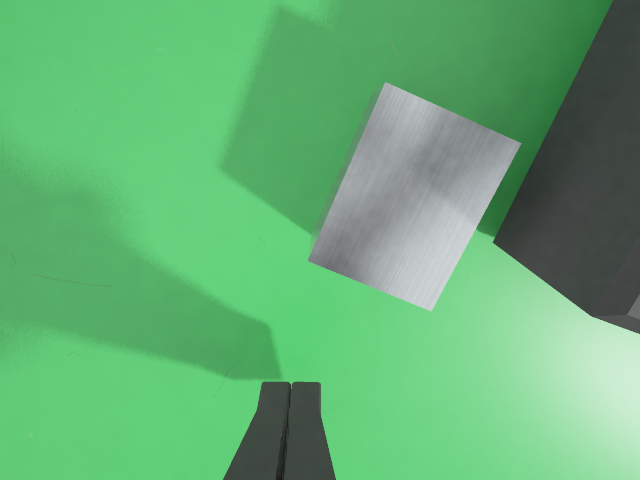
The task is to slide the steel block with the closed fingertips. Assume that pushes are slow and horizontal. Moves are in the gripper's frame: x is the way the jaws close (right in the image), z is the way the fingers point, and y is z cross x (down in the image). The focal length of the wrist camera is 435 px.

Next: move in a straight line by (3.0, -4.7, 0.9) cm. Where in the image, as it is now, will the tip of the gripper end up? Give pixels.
(404, 243)

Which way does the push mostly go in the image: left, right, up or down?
up

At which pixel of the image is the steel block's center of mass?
(401, 195)

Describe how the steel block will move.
It slides, and turns counterclockwise by about 25° (seen from above).

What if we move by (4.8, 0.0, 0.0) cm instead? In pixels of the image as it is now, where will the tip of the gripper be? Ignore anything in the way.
(460, 404)

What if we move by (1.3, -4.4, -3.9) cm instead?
(342, 394)

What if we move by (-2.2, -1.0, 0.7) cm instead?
(217, 356)

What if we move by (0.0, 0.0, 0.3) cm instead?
(291, 394)
